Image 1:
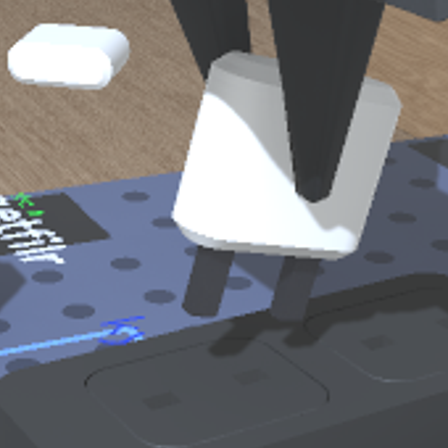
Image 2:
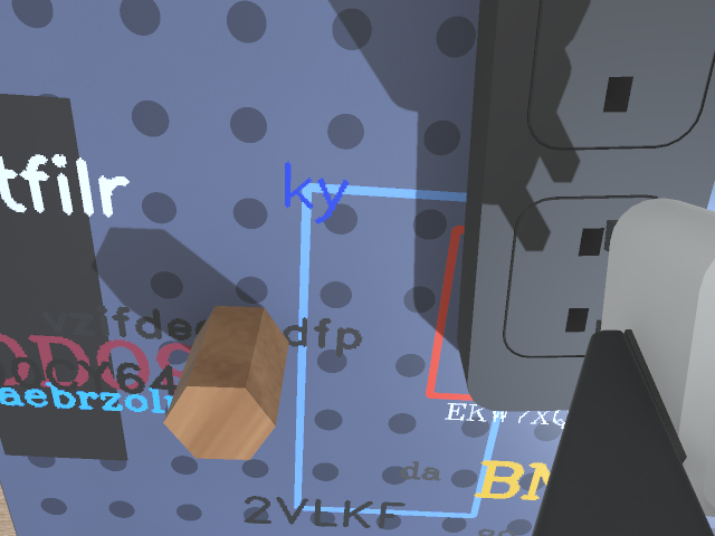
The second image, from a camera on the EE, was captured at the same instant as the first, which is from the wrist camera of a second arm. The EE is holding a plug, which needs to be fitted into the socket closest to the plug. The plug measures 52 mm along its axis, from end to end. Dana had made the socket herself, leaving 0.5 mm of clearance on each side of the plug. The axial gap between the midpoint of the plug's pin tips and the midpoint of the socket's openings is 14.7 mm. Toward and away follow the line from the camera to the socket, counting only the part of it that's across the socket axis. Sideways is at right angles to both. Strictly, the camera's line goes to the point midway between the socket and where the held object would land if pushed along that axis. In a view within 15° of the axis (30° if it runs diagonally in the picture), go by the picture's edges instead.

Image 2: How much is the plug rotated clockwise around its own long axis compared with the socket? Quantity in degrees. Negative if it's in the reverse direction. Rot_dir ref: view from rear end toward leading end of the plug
+1
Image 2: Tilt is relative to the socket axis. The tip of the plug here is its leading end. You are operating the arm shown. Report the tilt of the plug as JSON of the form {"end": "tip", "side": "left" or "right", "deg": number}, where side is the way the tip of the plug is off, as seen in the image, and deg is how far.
{"end": "tip", "side": "left", "deg": 9}
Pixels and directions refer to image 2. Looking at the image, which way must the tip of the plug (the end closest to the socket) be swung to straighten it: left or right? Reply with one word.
right
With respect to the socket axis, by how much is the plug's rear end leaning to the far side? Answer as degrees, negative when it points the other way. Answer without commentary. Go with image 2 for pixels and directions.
-12
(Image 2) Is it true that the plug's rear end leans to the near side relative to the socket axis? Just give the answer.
Yes
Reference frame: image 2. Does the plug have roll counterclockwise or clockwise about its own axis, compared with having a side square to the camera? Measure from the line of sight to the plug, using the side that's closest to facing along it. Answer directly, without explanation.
Counterclockwise
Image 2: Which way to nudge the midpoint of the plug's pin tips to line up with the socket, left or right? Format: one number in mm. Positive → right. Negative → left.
-4.3
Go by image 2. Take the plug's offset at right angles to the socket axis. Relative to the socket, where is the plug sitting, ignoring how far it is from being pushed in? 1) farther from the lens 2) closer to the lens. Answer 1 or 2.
2
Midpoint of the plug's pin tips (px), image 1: [242, 316]
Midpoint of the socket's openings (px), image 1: [207, 388]
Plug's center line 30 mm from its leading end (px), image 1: [282, 178]
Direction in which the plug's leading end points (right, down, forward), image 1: [-0.25, 0.90, 0.36]
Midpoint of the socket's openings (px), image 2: [583, 282]
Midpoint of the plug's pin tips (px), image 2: [608, 284]
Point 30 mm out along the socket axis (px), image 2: [630, 360]
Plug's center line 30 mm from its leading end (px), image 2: [677, 334]
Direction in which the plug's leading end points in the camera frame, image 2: [0.00, -0.26, 0.97]
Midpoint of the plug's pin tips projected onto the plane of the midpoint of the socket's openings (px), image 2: [586, 251]
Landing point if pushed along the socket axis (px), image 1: [239, 378]
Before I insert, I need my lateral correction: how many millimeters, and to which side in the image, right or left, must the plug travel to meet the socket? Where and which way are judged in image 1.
6.8 mm, left
